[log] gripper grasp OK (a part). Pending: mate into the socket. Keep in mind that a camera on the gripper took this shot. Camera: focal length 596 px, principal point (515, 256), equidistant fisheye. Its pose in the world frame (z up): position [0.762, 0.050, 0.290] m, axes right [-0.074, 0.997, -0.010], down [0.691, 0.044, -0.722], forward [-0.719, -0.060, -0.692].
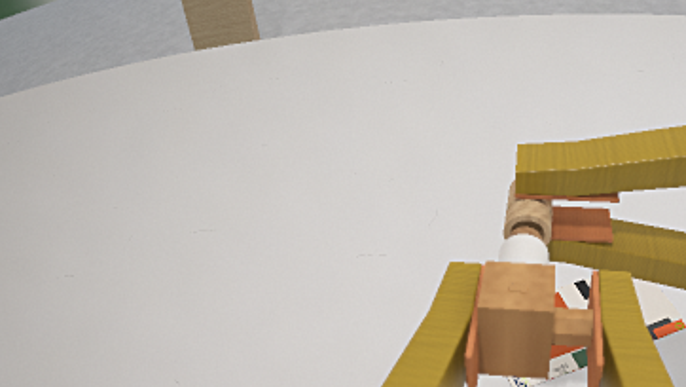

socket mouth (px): (527, 234)
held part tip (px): (525, 240)
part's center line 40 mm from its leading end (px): (515, 335)
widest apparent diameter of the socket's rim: 35 px
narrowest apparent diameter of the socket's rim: 27 px
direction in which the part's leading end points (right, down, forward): [0.07, -0.58, 0.81]
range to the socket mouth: 18.3 cm
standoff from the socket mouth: 10.1 mm
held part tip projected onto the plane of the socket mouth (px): (527, 219)
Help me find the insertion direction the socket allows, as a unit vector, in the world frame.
[-1.00, 0.00, -0.04]
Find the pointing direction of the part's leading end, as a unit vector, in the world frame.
[-0.99, 0.00, -0.15]
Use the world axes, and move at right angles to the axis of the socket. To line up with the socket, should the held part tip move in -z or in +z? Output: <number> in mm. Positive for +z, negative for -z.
-6.0
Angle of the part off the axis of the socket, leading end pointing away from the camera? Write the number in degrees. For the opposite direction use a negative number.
+6
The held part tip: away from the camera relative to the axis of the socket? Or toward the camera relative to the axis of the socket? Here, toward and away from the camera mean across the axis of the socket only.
toward
